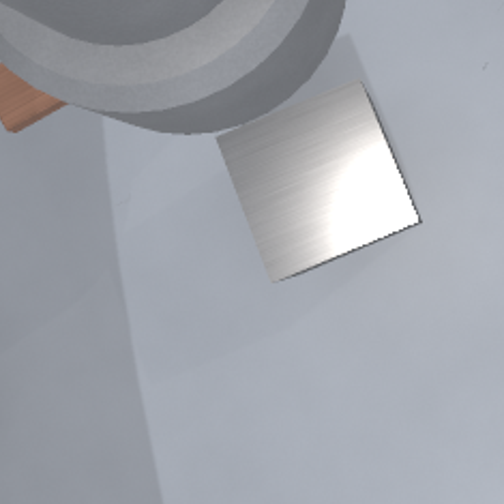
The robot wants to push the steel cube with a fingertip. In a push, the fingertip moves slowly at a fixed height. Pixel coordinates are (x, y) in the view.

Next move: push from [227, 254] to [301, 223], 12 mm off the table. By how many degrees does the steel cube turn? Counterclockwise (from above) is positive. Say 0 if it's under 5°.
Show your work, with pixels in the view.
In the view, it goes mostly right.
The center of mass is at [327, 183]. Projected to the push's height, it's at [331, 185].
The push's line passes below the center of mass.
Pushing right, below the center of mass, turns it counterclockwise.
Answer: 8
